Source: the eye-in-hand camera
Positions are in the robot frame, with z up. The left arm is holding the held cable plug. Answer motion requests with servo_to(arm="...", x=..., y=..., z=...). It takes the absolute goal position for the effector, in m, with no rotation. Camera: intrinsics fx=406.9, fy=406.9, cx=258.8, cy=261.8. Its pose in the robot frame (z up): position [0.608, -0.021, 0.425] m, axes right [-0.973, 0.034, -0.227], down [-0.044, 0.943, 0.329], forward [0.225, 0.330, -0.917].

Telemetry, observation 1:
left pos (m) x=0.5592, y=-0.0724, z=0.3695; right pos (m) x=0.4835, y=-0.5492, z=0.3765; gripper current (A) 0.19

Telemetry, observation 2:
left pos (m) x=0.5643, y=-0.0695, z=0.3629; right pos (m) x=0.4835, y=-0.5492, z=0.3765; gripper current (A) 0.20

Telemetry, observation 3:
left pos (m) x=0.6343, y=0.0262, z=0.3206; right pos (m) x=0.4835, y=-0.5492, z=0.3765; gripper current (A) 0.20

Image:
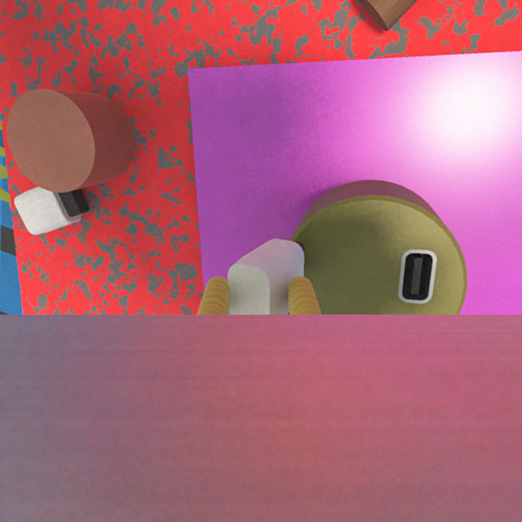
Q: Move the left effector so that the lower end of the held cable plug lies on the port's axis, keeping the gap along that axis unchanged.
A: servo_to(arm="left", x=0.5946, y=0.0307, z=0.3206)
